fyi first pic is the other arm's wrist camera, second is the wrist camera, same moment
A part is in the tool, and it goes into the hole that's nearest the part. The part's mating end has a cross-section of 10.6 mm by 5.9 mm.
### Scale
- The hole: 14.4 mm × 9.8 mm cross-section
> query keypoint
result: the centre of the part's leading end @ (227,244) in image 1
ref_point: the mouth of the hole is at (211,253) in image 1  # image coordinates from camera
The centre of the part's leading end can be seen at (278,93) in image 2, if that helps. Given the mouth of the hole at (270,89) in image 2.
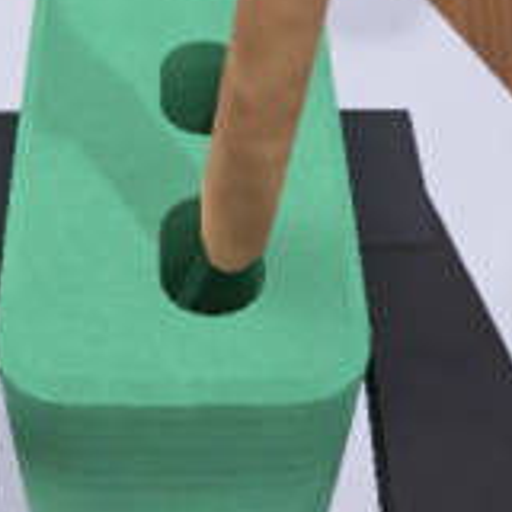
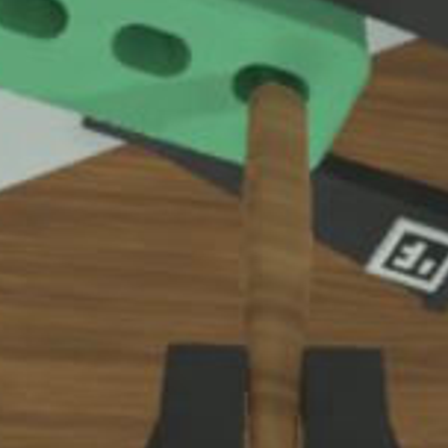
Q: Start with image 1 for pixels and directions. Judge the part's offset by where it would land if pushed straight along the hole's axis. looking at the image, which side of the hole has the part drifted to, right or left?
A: right
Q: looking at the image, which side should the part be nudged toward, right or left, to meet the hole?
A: left
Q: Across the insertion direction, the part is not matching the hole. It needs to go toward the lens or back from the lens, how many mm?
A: Back from the lens, 0.8 mm.
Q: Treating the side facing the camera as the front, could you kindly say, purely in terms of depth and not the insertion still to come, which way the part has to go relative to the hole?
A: Toward the back
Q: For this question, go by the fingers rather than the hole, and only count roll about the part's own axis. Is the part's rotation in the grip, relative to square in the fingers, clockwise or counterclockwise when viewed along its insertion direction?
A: Clockwise
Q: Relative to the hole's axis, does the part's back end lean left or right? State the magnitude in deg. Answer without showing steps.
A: Right, 6°
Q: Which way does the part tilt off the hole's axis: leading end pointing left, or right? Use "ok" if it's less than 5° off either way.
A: Left
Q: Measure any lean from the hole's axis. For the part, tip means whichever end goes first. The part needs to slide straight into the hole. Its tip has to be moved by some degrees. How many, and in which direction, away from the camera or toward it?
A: 3 degrees, away from the camera.
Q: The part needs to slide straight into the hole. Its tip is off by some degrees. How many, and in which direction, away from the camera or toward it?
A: 3 degrees, toward the camera.
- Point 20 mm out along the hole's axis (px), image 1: (218,102)
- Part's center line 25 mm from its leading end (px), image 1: (274,34)
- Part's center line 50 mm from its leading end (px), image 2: (276,278)
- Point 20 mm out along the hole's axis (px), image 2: (269,163)
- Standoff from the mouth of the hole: 2.4 mm
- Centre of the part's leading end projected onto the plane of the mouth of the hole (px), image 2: (278,85)
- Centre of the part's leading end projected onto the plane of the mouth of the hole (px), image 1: (226,260)
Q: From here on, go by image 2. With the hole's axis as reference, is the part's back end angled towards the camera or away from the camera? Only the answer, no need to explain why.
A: Towards
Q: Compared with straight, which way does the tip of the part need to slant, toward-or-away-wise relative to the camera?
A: Toward the camera
